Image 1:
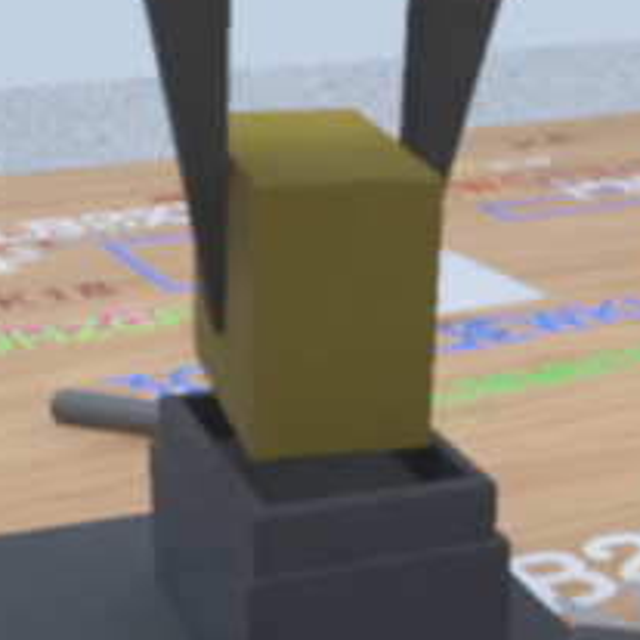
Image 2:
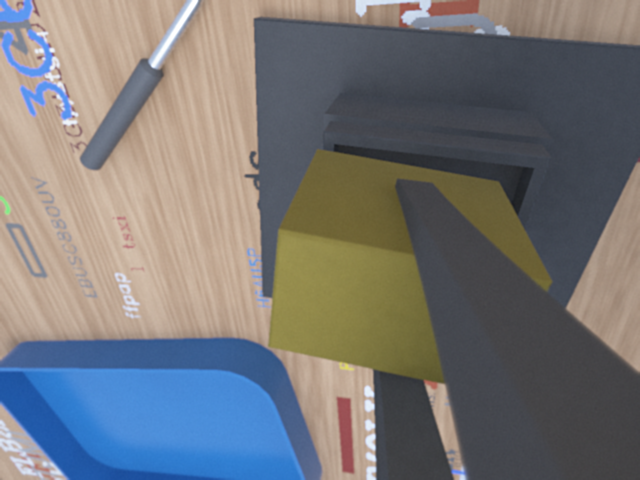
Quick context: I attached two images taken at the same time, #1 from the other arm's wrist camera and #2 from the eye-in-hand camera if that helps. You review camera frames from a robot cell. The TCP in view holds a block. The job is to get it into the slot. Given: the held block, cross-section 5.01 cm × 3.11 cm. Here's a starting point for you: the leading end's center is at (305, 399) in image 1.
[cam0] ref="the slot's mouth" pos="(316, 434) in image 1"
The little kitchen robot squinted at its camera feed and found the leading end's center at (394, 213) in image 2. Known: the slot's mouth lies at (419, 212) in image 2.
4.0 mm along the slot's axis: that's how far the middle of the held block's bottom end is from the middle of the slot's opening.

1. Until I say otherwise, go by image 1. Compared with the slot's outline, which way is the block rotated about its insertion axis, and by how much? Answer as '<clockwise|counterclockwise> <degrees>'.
clockwise 4
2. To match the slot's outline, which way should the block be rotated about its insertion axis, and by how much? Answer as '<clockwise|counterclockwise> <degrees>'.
counterclockwise 4
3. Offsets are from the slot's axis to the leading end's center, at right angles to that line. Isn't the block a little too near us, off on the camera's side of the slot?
No
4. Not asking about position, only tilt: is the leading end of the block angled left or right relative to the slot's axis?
left
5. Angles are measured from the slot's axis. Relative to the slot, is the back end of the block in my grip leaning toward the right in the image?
Yes
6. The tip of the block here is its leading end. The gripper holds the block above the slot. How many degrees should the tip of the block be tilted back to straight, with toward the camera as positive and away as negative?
+3°
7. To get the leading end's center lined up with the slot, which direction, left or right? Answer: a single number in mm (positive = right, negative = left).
1.9
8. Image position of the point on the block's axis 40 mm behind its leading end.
(309, 182)
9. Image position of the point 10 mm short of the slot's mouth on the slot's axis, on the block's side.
(315, 381)
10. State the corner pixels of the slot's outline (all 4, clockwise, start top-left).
(178, 397), (357, 375), (472, 476), (266, 507)
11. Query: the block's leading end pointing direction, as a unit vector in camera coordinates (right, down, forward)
[-0.04, 0.91, 0.42]
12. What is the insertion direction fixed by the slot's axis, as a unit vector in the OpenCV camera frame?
[0.00, 0.93, 0.37]
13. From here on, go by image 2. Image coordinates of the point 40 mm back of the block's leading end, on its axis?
(393, 298)
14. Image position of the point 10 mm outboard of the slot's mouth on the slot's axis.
(419, 228)
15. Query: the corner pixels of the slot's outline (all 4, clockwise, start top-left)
(334, 143), (534, 167), (497, 274), (326, 247)
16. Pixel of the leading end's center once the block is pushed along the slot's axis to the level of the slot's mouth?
(394, 207)
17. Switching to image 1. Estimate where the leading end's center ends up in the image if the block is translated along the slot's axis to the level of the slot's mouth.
(305, 420)
